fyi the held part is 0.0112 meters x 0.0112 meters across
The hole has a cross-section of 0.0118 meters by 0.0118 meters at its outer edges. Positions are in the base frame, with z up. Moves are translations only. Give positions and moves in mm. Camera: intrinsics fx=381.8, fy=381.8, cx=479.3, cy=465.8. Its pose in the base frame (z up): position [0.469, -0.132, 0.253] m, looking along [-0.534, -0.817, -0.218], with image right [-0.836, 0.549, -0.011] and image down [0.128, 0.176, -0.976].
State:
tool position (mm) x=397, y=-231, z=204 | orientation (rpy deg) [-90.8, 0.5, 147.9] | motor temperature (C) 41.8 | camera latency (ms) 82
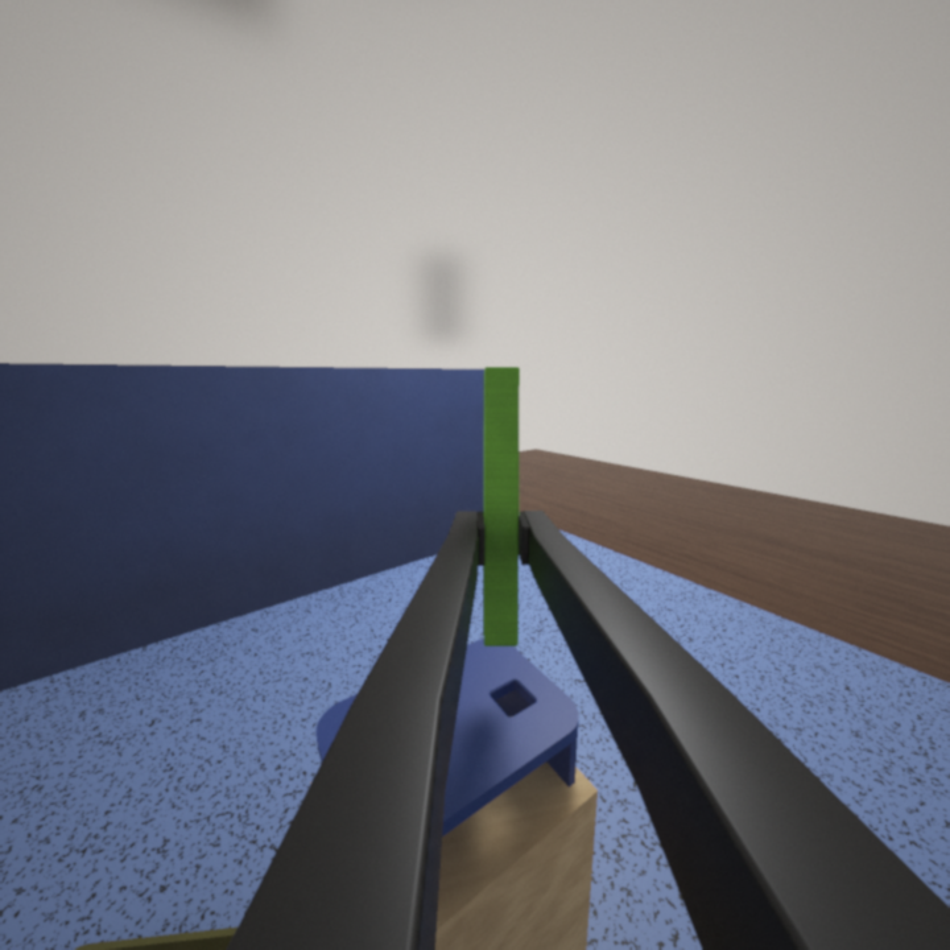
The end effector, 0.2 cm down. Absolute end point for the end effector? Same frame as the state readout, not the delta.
x=397, y=-231, z=202
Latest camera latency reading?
82 ms
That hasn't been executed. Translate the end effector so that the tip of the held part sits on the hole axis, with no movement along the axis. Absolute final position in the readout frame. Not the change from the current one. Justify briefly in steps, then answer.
Now at x=397, y=-231, z=204
Move by x=-2, y=4, z=0
x: 397 - 2 = 395
y: -231 + 4 = -227
z: 204 + 0 = 204
Answer: x=395, y=-227, z=204
